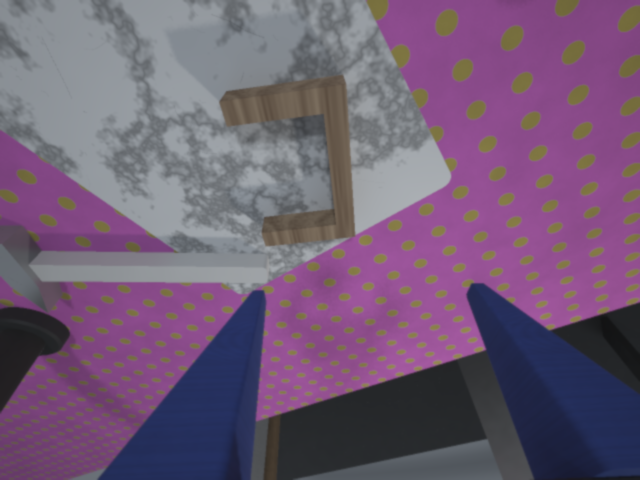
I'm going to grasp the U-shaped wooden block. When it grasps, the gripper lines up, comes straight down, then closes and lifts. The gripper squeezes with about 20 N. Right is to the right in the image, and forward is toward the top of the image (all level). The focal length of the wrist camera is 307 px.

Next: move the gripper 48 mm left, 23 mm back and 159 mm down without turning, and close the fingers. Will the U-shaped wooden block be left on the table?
Yes.

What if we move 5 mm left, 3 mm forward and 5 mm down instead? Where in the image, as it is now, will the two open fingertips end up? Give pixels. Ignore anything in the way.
[254, 282] and [456, 275]

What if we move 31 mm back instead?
[272, 334] and [449, 328]

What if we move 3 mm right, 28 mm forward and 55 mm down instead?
[276, 175] and [450, 170]

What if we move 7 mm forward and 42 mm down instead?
[272, 224] and [441, 219]

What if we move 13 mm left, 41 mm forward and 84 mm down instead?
[248, 129] and [409, 125]

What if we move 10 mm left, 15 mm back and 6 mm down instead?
[250, 305] and [434, 299]

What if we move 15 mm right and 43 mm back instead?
[302, 346] and [470, 340]

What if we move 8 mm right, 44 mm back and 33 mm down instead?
[292, 298] and [437, 293]
